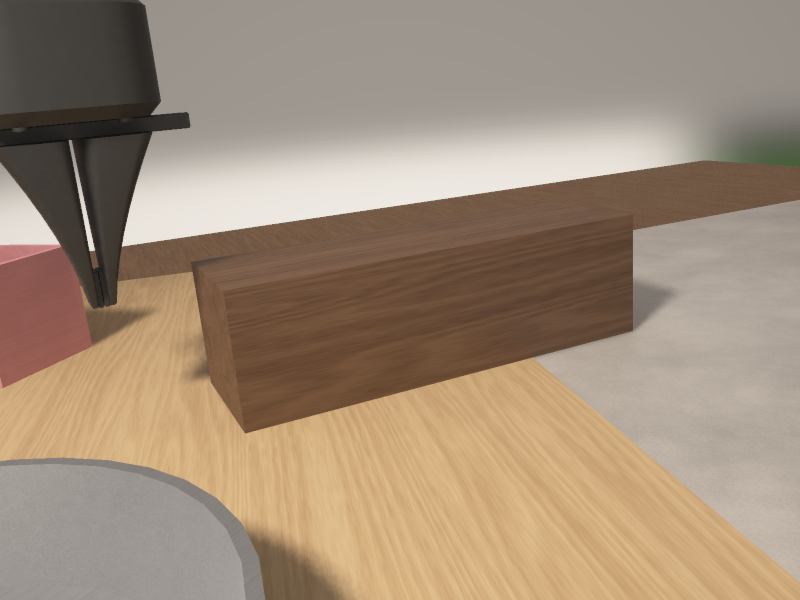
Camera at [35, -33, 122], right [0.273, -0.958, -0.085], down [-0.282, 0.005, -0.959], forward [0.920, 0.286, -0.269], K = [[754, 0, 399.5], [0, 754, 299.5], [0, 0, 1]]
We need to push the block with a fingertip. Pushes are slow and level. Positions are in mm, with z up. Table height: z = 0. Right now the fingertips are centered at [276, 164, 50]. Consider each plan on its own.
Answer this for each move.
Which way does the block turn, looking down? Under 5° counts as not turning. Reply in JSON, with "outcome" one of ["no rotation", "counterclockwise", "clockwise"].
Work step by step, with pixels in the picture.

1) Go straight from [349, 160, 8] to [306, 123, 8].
Center of mass: [422, 298]
Path: [219, 343] to [248, 377]
Looking along the push, its line passes 84 mm right of the center of mass.
Pushing on the right turns it counterclockwise.
Answer: {"outcome": "counterclockwise"}

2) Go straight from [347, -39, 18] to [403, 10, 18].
Center of mass: [422, 298]
Path: [640, 329] to [535, 293]
Looking along the push, its line passes 64 mm right of the center of mass.
Pushing on the right turns it counterclockwise.
Answer: {"outcome": "counterclockwise"}

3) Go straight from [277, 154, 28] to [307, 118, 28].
Center of mass: [422, 298]
Path: [137, 358] to [253, 334]
The line of the push goes through the center of mass.
That leaves almost no lever to turn it.
Answer: {"outcome": "no rotation"}

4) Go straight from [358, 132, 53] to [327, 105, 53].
Center of mass: [422, 298]
Path: [266, 250] to [291, 265]
Looking along the push, its line passes 58 mm right of the center of mass.
Pushing on the right turns it counterclockwise.
Answer: {"outcome": "counterclockwise"}

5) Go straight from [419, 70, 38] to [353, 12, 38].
Center of mass: [422, 298]
Path: [425, 250] to [516, 280]
Looking along the push, its line passes 30 mm left of the center of mass.
Pushing on the left turns it clockwise.
Answer: {"outcome": "clockwise"}

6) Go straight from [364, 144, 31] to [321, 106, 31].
Center of mass: [422, 298]
Path: [256, 290] to [289, 316]
Looking along the push, its line passes 62 mm right of the center of mass.
Pushing on the right turns it counterclockwise.
Answer: {"outcome": "counterclockwise"}

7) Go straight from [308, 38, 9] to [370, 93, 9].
Center of mass: [422, 298]
Path: [439, 380] to [360, 330]
Looking along the push, its line passes 20 mm left of the center of mass.
Pushing on the left turns it clockwise.
Answer: {"outcome": "clockwise"}

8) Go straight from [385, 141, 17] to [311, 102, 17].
Center of mass: [422, 298]
Path: [282, 304] to [294, 354]
Looking along the push, its line passes 62 mm right of the center of mass.
Pushing on the right turns it counterclockwise.
Answer: {"outcome": "counterclockwise"}
